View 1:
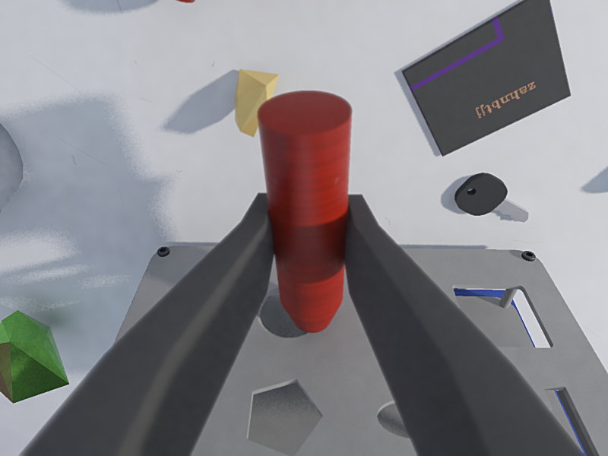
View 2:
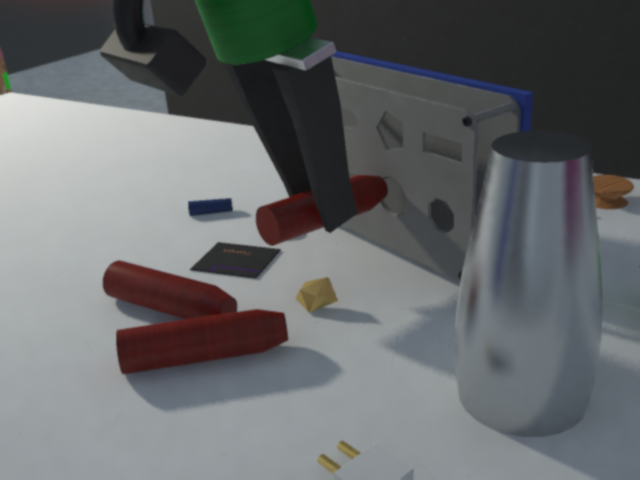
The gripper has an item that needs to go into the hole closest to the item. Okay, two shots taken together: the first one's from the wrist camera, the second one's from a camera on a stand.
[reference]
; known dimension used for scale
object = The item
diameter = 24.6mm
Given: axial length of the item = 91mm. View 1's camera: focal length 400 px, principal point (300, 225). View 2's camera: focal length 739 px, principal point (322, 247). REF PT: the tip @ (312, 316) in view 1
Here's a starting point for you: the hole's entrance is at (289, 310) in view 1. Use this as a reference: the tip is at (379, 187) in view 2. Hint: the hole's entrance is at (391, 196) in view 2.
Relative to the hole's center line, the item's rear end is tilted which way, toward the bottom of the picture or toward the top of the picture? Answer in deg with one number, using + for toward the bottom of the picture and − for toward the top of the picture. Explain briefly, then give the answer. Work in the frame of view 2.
Tip at (379, 187)
50 mm back along its center line: (321, 207)
If it were straight, that would be at (319, 209)
The difference has a component of 1.3 px toward the top of the picture
At about 1.6 px/mm, that's 1.3 / 1.6 = 0.8 mm
Its rear end leans asin(0.8 / 50) = 1° that way, so its tip points toward the bottom of the picture
So: -1
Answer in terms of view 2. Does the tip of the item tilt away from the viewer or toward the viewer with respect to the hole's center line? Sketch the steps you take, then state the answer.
If it were straight, the item would be seen about 52° from end-on
It's seen about 50° from end-on
Its rear end leans 52 - 50 = 2° toward the viewer, so its tip points away from the viewer
So: Away
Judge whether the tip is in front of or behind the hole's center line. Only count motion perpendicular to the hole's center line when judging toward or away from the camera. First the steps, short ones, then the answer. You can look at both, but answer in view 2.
View 2: tip at (379, 187), hole at (391, 196)
View 1: tip at (312, 316), hole at (289, 310)
Let g be the gap along the axis, d the offset away from view 2's camera, and s the offset downward in view 2
s ≈ -8.5 mm
In view 2 it looks 5.5 mm out along the axis: 0.79 g + 0.62 d + 0.01 s = 5.5
In view 1 it looks 9.4 mm across the axis (right is positive): 0.91 d - 0.41 s = 9.4
Solving: g = 2.0 mm, d = 6.5 mm
So: Behind
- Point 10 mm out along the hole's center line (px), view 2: (380, 200)
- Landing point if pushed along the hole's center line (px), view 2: (381, 186)
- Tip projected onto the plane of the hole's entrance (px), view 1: (312, 318)
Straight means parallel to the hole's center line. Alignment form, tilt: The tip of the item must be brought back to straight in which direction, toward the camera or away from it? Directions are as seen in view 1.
The tip must be brought back 2° toward the camera.
